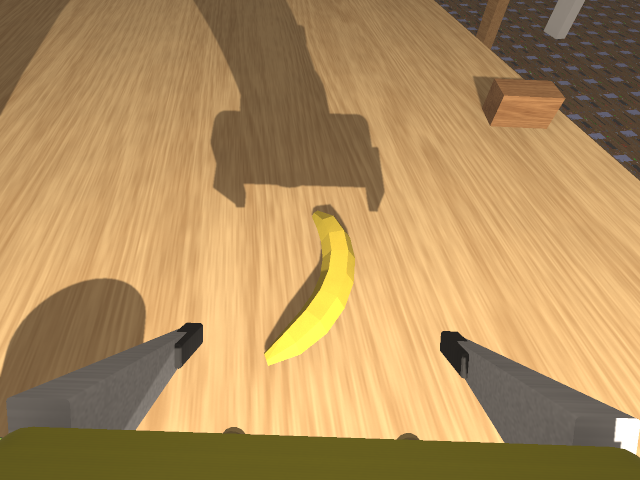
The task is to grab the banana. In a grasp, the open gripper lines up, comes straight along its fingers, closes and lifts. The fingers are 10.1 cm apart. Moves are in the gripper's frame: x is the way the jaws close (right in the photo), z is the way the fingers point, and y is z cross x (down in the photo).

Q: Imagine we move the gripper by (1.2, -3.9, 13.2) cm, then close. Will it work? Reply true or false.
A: false

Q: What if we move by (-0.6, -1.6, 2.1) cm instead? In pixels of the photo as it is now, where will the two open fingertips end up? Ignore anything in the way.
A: (206, 283) and (414, 290)

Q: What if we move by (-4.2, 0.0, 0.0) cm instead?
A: (105, 330) and (340, 337)

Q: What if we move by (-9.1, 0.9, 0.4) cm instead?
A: (3, 341) and (230, 349)

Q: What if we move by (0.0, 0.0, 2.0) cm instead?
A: (217, 317) and (425, 324)

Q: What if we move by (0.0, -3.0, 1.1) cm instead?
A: (211, 258) and (435, 265)

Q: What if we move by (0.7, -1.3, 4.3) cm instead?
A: (244, 280) and (427, 286)

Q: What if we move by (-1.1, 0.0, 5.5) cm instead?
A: (217, 296) and (388, 302)

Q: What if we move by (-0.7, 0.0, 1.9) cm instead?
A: (202, 317) and (411, 324)
